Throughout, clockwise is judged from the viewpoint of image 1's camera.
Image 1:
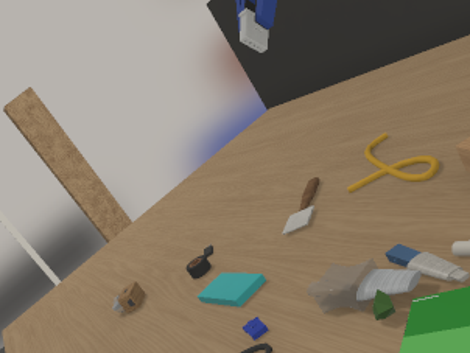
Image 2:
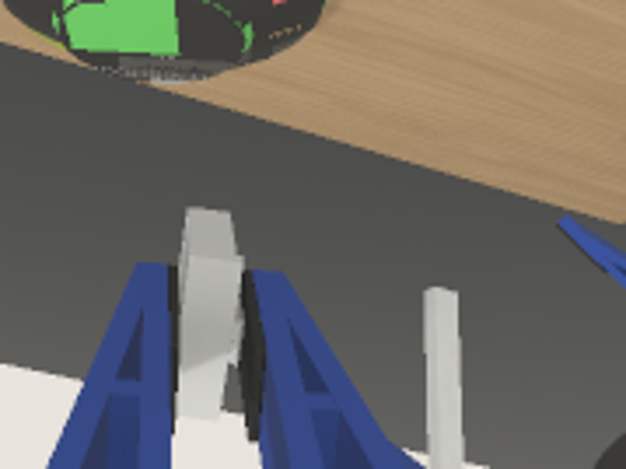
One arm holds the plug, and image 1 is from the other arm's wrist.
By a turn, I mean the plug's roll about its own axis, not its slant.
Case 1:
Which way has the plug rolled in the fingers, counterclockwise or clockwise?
Counterclockwise
